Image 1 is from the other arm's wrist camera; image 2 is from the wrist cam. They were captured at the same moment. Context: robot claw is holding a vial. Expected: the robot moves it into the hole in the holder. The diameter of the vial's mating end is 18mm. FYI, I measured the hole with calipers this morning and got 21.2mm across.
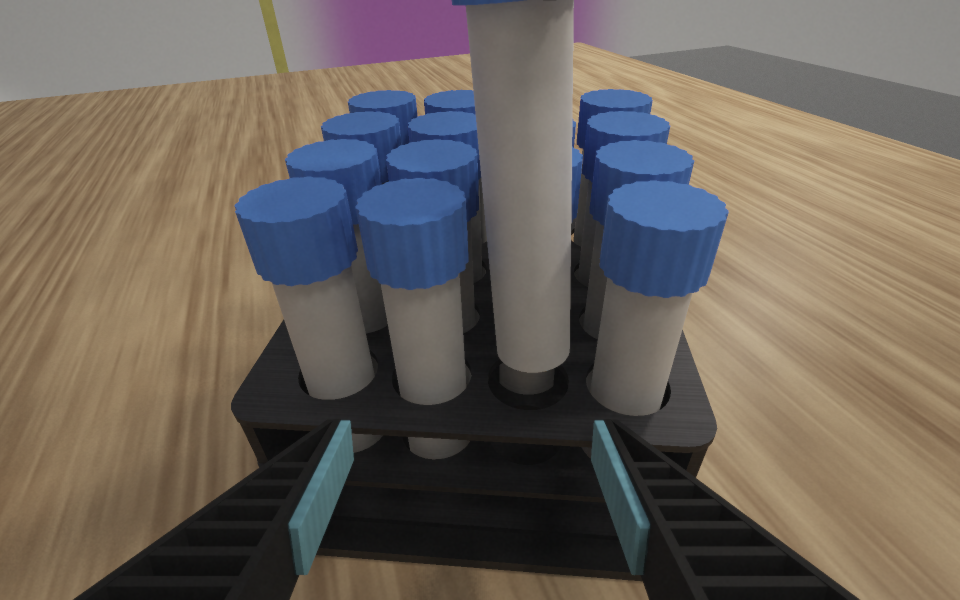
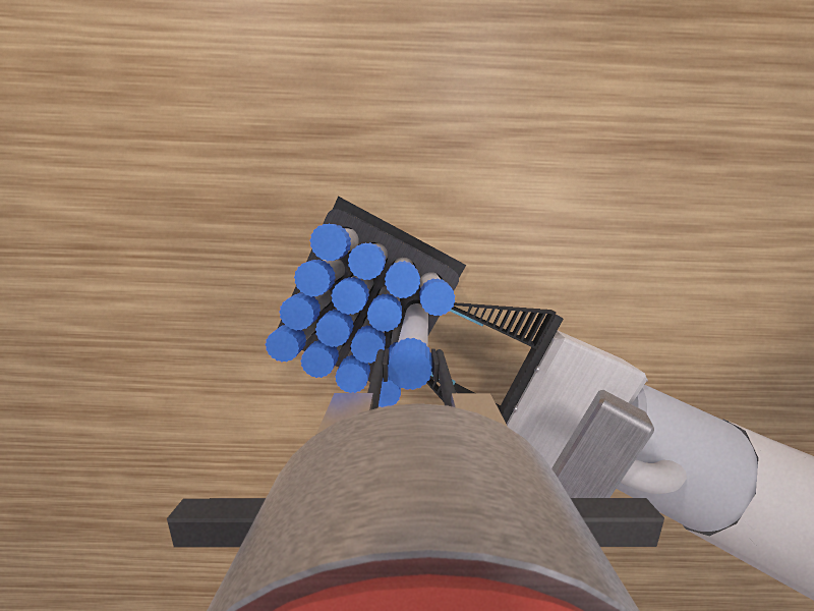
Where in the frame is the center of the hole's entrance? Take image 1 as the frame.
(528, 378)
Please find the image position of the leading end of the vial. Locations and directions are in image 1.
(533, 351)
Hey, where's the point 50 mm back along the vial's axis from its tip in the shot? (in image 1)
(525, 153)
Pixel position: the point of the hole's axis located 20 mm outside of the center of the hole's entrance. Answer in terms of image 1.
(530, 319)
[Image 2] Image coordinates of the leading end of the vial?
(417, 314)
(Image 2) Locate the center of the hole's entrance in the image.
(416, 312)
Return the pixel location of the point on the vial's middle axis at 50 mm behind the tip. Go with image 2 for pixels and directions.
(413, 338)
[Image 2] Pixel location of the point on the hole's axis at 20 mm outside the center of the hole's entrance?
(417, 319)
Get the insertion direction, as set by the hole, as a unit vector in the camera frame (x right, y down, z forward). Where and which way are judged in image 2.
[0.00, -0.24, 0.97]
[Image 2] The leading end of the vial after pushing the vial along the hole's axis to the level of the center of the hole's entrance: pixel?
(416, 310)
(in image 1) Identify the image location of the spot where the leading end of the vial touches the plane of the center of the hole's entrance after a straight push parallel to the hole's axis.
(531, 378)
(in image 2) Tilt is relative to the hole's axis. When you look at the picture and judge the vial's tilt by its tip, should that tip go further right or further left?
The tip should go further left.
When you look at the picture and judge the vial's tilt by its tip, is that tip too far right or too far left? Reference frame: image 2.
The tip is too far right.
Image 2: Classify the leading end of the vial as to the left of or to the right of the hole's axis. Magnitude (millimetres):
0 mm
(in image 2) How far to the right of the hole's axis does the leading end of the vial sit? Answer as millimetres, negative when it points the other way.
0
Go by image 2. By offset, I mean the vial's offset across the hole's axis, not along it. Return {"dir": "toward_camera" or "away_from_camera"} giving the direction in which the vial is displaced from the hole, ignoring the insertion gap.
{"dir": "toward_camera"}
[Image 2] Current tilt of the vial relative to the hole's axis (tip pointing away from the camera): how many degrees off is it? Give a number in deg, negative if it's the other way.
-1.5
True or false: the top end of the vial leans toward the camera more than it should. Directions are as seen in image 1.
False
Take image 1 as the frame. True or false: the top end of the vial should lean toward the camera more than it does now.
True
